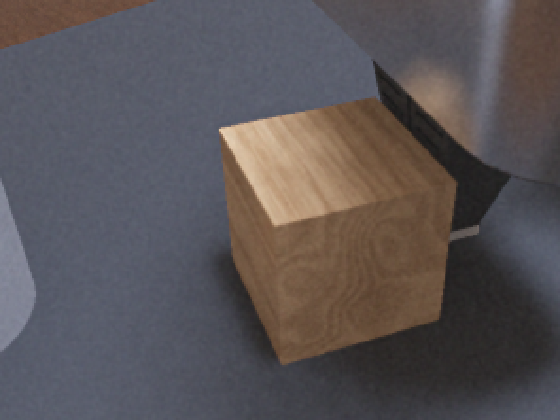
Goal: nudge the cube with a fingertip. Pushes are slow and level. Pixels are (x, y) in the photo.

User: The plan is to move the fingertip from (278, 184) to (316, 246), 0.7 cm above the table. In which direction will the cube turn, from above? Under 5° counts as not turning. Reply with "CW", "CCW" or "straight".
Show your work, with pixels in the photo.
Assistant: In the photo, it goes mostly down.
The center of mass is at (330, 225). Projected to the push's height, it's at (330, 270).
The push's line passes through the center of mass.
Pushing down, through the center of mass, slides it with almost no turn.
Answer: straight
